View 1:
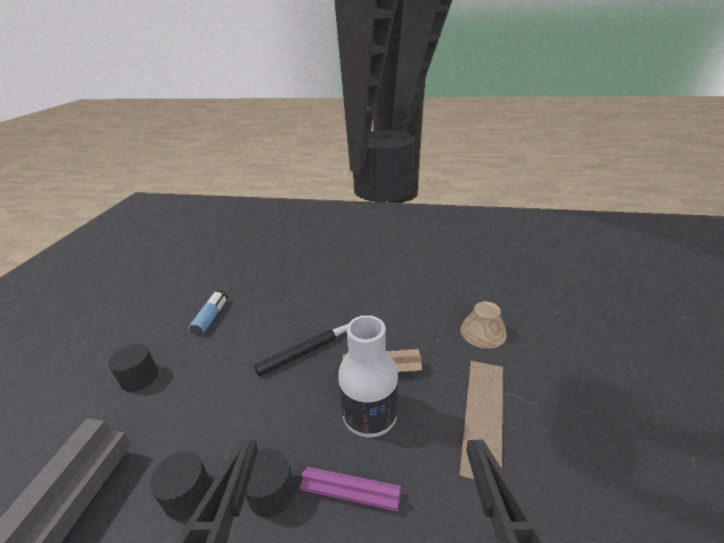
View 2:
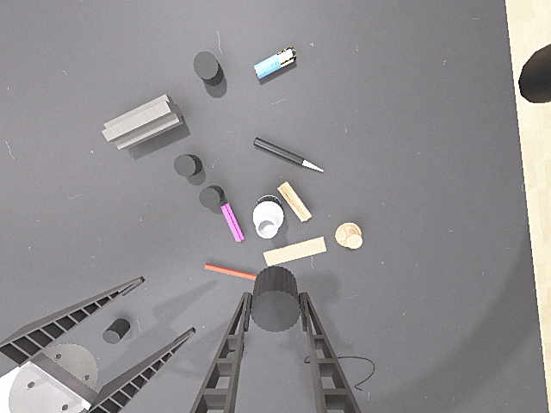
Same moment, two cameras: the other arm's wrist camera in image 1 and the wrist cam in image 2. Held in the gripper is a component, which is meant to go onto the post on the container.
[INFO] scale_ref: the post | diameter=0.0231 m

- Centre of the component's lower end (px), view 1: [383, 189]
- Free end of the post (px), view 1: [366, 327]
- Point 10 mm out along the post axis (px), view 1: [365, 315]
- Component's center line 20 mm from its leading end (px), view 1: [382, 148]
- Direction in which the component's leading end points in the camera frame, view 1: [0.04, 0.82, 0.57]
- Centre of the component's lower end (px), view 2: [275, 284]
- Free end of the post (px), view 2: [266, 228]
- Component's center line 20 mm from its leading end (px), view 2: [275, 306]
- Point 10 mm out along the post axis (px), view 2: [266, 232]
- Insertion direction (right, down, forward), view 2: [0.00, -0.26, 0.97]
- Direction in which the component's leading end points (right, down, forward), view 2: [0.00, -0.26, 0.97]
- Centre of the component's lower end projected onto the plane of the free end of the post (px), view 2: [275, 234]
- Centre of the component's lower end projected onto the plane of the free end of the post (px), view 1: [384, 322]
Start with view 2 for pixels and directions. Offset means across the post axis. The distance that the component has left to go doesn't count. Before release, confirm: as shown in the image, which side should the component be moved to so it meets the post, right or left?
Left
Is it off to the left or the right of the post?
right
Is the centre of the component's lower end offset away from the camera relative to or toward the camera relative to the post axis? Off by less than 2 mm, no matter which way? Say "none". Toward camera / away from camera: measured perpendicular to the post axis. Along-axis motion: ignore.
Away
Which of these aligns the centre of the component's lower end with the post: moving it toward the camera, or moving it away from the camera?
Toward
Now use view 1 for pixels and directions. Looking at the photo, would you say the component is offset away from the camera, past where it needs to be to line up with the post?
Yes
